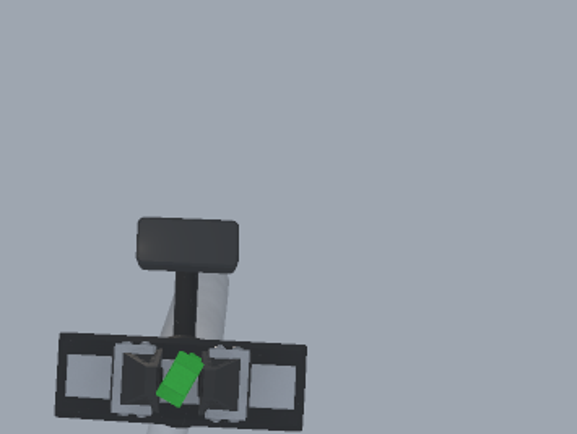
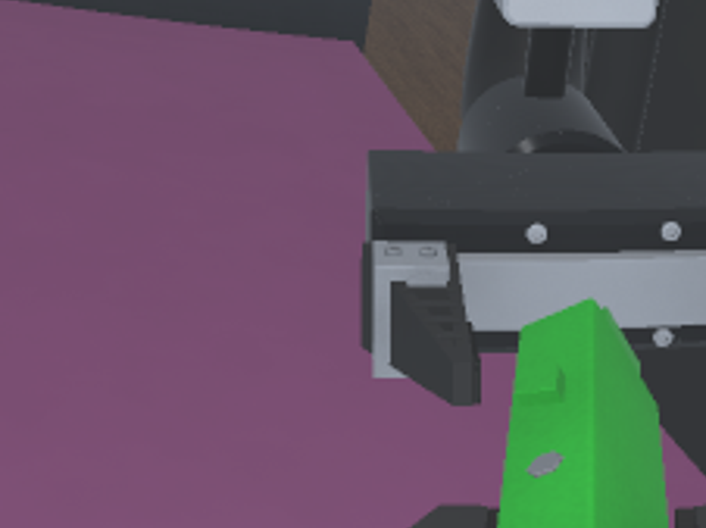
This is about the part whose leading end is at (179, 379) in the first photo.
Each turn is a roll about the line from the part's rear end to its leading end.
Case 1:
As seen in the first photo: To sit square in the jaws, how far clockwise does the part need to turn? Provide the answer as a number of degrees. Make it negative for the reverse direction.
-27
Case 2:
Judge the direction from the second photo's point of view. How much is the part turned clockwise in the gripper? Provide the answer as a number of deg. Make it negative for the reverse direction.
-27
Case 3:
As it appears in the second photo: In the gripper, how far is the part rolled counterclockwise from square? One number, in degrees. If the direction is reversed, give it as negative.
27
